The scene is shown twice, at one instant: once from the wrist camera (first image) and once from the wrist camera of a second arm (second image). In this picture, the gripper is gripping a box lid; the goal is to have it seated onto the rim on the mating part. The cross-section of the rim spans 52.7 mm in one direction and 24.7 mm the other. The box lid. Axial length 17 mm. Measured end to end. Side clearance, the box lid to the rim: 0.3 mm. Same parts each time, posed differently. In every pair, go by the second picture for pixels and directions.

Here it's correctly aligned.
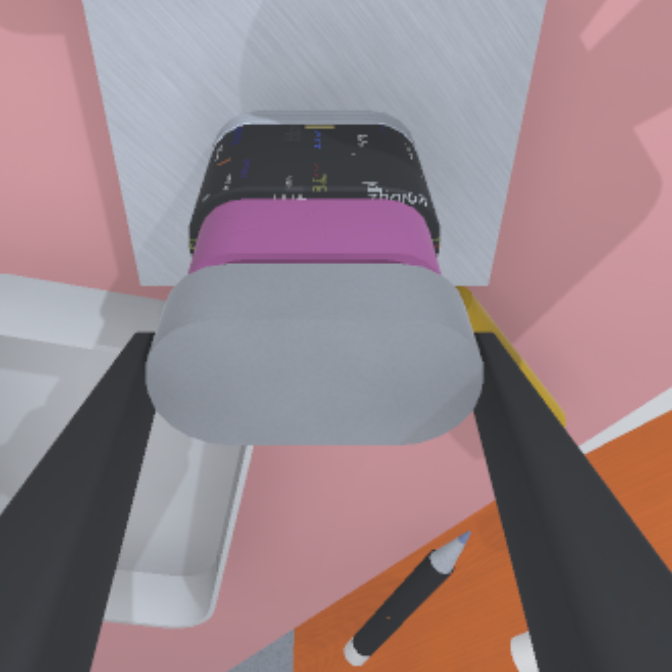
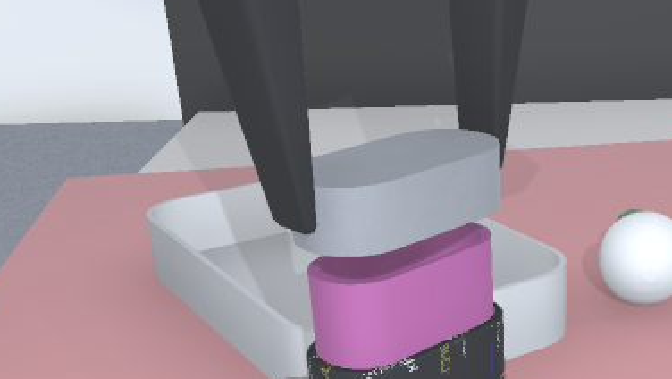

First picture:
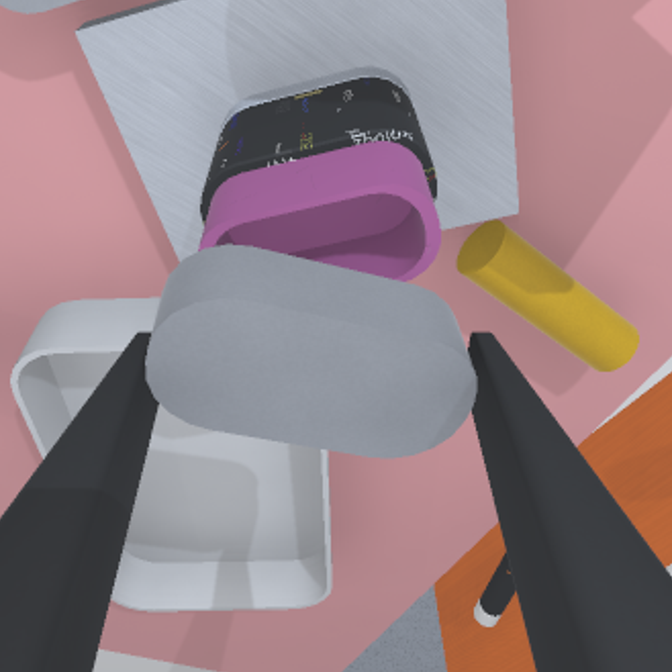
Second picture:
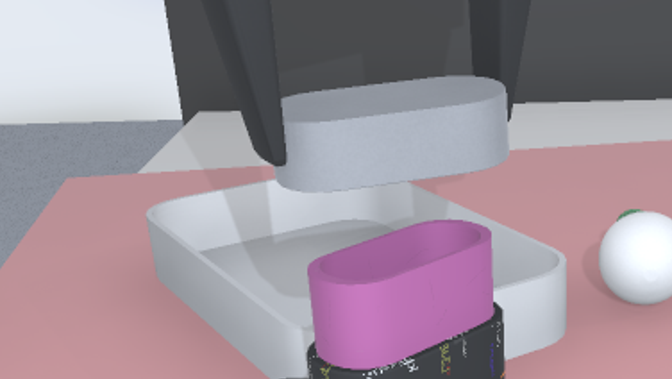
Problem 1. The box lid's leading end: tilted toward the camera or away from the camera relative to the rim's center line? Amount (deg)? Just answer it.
Away, 1.5°
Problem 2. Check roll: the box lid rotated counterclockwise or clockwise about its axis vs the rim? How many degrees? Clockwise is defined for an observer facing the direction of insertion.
Clockwise, 31.1°
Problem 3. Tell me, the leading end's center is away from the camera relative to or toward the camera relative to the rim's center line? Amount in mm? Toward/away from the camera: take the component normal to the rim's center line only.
Away, 4.3 mm
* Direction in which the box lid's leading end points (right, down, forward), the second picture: [0.05, 0.88, 0.47]
